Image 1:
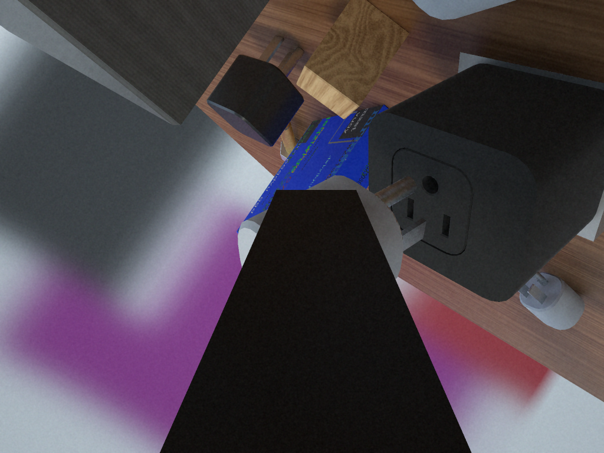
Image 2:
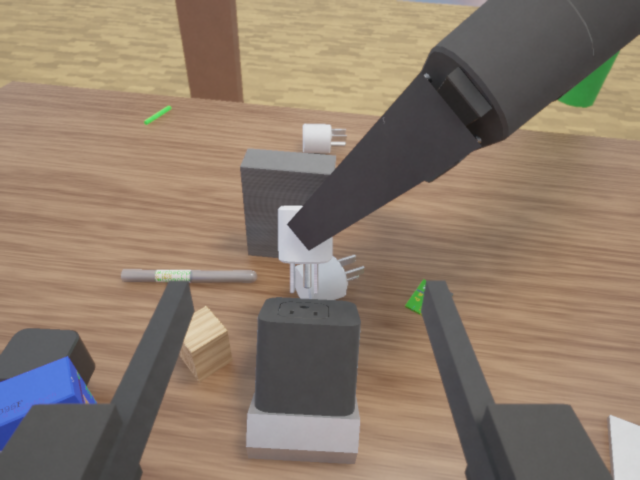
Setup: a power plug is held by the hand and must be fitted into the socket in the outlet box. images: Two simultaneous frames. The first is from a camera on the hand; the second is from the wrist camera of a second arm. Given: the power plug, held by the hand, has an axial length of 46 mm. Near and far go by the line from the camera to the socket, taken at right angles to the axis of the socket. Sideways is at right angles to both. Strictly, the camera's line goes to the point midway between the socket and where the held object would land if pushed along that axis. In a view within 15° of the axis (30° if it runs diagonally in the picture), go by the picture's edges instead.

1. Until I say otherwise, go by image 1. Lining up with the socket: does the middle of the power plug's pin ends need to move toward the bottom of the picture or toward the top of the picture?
down

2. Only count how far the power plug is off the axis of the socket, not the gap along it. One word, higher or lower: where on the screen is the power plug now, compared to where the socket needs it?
higher

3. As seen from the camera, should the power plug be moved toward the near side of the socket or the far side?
far

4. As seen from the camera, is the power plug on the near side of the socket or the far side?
near

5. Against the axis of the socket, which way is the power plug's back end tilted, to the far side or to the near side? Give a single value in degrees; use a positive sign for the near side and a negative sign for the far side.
-2

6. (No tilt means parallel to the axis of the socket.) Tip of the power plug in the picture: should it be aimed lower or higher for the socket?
higher

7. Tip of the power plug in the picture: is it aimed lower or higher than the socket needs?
lower

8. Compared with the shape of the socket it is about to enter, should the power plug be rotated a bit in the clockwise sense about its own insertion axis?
No

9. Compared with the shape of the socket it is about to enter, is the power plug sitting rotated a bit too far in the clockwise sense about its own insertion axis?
Yes

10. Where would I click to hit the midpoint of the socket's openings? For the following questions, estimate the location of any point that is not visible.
[428, 202]

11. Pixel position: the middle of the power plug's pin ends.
[408, 201]

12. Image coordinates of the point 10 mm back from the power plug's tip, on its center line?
[382, 216]

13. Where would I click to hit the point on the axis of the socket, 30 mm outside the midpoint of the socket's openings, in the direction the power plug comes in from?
[355, 252]

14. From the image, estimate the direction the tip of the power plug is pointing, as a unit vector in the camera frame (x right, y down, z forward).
[0.78, -0.43, 0.46]

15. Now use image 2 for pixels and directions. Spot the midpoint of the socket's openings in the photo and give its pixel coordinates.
[303, 309]

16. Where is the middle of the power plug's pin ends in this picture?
[305, 290]

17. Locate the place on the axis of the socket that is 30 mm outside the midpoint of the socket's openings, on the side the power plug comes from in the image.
[306, 255]

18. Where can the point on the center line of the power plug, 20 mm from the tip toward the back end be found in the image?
[305, 254]

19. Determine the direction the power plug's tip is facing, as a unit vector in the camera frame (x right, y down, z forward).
[0.00, 0.99, 0.11]

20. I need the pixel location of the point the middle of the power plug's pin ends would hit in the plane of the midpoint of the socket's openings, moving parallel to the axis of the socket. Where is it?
[304, 306]

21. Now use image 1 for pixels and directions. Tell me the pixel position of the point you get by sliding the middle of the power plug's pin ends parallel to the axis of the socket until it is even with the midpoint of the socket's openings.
[430, 186]

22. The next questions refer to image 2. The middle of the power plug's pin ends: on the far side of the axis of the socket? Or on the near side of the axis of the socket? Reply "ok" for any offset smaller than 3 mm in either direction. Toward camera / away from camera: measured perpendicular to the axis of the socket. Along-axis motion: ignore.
far side

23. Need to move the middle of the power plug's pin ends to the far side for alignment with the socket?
no
